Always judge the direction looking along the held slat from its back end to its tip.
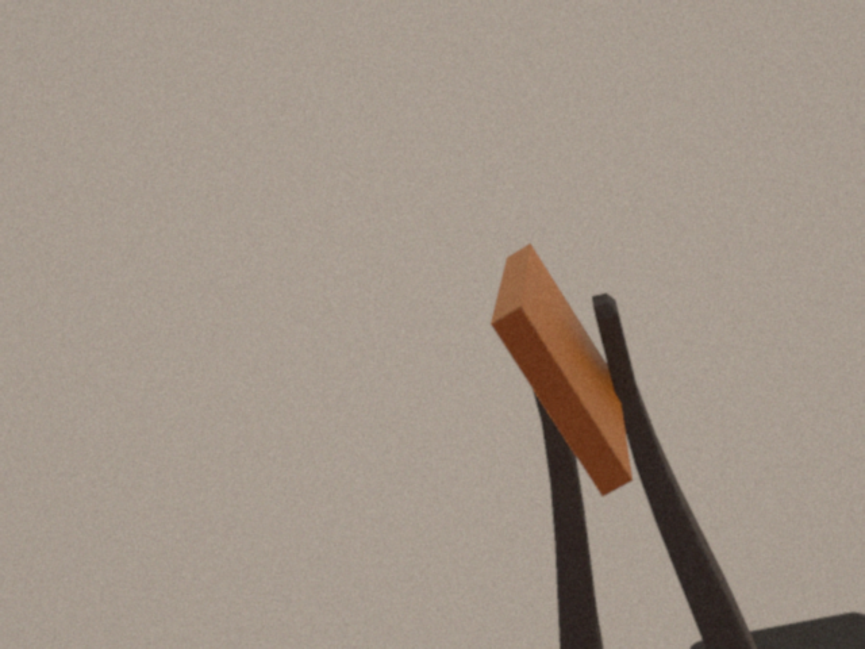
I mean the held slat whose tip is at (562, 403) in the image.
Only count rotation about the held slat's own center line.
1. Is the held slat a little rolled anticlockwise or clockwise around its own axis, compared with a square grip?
Clockwise

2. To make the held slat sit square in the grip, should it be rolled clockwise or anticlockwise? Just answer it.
Anticlockwise

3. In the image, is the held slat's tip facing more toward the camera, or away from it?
Toward
